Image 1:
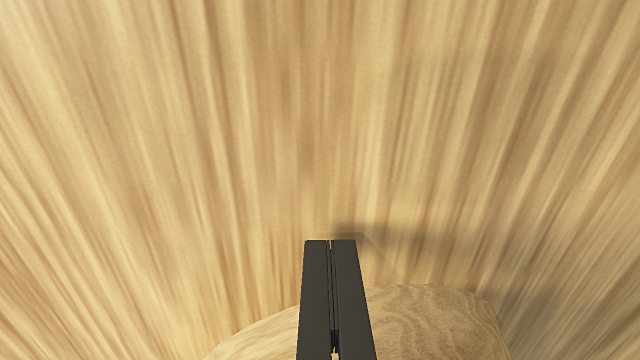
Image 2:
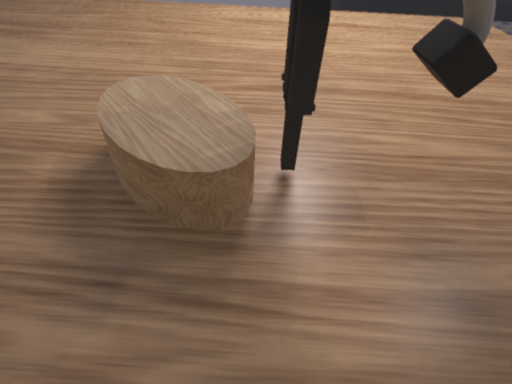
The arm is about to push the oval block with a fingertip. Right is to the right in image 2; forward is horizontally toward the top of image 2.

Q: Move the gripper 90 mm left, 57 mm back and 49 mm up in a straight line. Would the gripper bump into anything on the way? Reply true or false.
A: true
